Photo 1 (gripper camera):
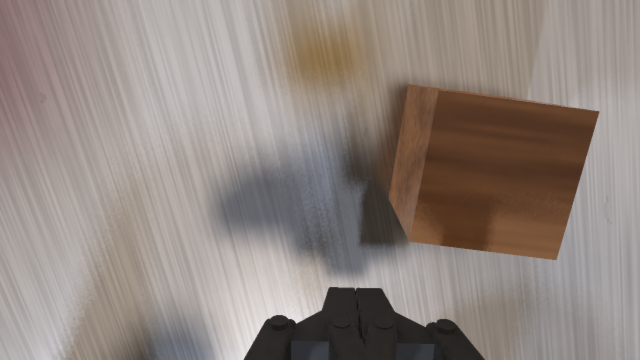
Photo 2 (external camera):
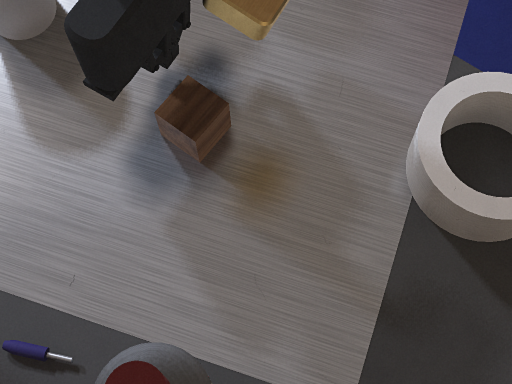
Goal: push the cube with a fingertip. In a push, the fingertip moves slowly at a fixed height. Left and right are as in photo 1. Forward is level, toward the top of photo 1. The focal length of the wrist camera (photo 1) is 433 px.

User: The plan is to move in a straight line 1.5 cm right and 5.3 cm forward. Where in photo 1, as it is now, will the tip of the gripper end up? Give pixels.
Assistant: (415, 137)

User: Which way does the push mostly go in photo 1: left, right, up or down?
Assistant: up

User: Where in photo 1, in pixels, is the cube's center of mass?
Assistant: (474, 162)

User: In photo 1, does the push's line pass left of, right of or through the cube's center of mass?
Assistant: Left of it

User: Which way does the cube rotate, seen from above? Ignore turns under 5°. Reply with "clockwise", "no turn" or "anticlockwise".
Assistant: clockwise
